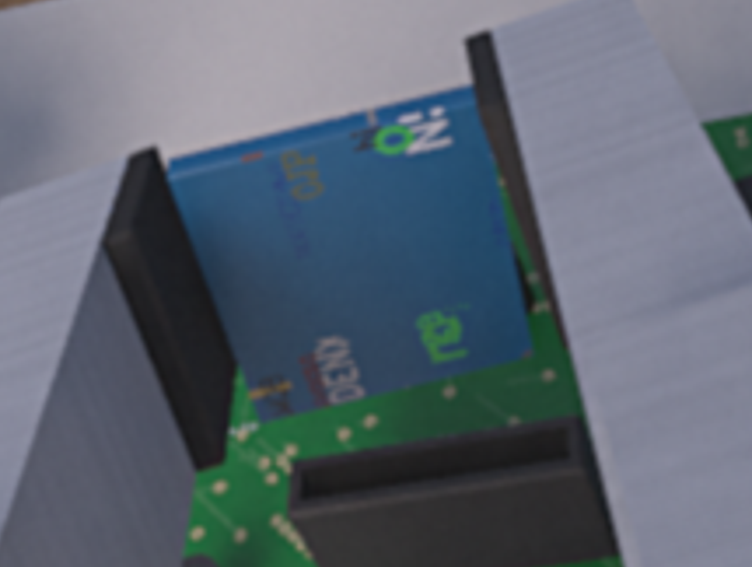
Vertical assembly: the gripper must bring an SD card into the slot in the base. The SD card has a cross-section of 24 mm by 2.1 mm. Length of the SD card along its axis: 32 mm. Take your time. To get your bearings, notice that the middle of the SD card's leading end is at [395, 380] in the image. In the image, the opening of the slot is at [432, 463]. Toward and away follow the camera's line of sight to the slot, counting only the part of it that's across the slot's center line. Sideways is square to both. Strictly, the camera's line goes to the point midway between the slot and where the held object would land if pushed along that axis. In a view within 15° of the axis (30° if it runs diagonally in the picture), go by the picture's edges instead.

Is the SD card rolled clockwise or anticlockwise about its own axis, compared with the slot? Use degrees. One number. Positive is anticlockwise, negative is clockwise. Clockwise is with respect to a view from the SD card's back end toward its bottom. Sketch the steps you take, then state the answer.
Across its bottom, its midline runs from [259, 414] to [531, 346]
Matched to the slot, that would run from [259, 391] to [534, 368]
So it's rolled about 11° anticlockwise
Final answer: 11
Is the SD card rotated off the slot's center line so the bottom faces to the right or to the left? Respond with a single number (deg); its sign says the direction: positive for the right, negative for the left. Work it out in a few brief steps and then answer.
Bottom at [395, 380]
30 mm back along its center line: [328, 146]
If it were straight, that would be at [278, 146]
The difference has a component of 44.2 px to the right
At about 13.25 px/mm, that's 44.2 / 13.25 = 3.3 mm
Its back end leans asin(3.3 / 30) = 6° that way, so its bottom points to the left
Final answer: -6
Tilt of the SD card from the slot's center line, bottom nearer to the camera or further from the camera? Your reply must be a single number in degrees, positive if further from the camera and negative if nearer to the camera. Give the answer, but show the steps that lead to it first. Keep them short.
Bottom at [395, 380]
30 mm back along its center line: [328, 146]
If it were straight, that would be at [278, 146]
The difference has a component of 21.1 px nearer to the camera
At about 9.09 px/mm, that's 21.1 / 9.09 = 2.3 mm
Its back end leans asin(2.3 / 30) = 4° that way, so its bottom points further from the camera
Final answer: 4
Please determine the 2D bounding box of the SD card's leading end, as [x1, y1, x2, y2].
[258, 336, 533, 425]
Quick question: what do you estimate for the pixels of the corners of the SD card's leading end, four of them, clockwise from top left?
[258, 403], [528, 336], [533, 356], [261, 425]
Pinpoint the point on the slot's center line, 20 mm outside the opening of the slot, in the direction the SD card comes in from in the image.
[362, 327]
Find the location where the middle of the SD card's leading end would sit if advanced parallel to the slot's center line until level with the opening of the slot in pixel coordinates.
[436, 461]
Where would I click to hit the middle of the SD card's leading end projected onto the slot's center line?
[390, 382]
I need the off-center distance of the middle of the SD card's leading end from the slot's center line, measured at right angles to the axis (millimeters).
0.4 mm
